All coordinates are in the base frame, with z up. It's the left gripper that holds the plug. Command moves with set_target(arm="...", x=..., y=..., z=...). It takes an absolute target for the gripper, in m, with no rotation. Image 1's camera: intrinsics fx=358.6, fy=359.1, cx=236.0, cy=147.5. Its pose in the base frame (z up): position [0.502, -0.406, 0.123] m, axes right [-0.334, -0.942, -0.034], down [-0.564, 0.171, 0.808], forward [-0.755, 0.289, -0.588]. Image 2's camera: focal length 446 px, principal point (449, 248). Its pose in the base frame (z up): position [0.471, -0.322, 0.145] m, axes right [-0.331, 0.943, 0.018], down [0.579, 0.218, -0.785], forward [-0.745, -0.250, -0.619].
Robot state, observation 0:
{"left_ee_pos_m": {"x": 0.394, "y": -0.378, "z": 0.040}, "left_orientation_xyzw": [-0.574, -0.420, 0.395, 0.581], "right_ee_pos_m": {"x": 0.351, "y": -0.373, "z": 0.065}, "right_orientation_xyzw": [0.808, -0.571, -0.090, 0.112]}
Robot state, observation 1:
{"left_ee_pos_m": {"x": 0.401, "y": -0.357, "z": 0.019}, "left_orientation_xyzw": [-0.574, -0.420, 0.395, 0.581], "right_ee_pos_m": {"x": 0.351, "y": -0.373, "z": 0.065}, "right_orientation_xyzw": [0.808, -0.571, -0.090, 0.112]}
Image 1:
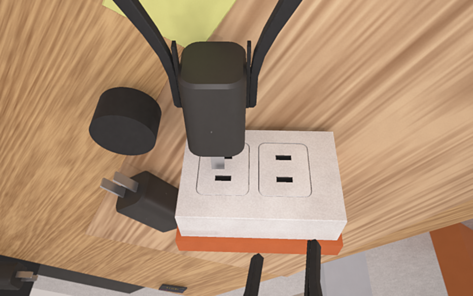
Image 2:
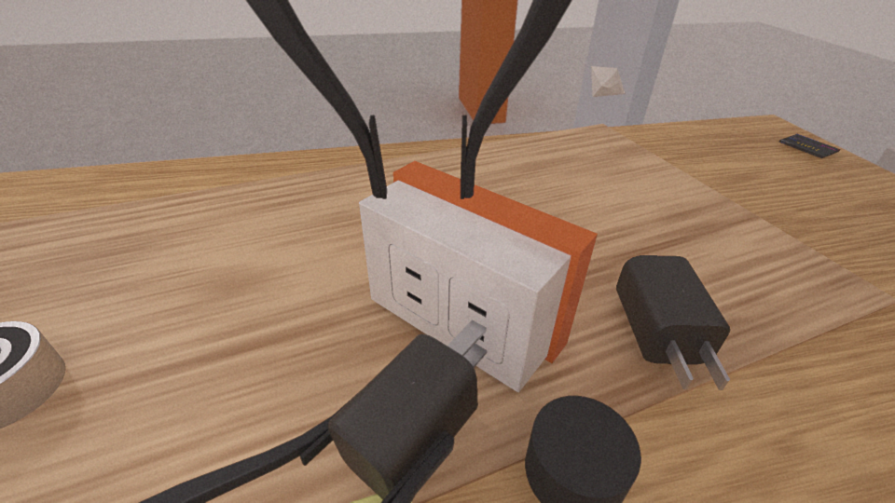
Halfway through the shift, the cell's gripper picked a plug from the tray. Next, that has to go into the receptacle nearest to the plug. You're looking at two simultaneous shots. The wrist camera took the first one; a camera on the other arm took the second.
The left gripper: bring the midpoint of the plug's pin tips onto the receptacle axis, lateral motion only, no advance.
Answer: set_target(arm="left", x=0.400, y=-0.360, z=0.024)
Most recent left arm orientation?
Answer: [-0.574, -0.420, 0.395, 0.581]
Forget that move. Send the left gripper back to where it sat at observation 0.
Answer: set_target(arm="left", x=0.394, y=-0.378, z=0.040)
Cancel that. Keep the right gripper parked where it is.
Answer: set_target(arm="right", x=0.351, y=-0.373, z=0.065)
